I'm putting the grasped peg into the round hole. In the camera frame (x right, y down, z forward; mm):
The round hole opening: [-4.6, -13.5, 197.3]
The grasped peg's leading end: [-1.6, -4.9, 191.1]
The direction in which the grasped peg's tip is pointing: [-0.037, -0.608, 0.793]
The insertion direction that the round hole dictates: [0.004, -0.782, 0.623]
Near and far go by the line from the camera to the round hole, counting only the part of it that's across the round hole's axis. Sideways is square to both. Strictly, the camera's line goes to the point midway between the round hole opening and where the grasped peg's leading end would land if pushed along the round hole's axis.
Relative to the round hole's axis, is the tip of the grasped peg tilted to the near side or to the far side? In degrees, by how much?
far side, 14 deg

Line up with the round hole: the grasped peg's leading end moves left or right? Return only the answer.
left

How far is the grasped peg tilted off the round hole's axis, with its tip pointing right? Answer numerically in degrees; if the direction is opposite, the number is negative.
-2

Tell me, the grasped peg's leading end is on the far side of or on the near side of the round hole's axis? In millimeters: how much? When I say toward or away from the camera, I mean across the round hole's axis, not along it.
far side, 0.5 mm
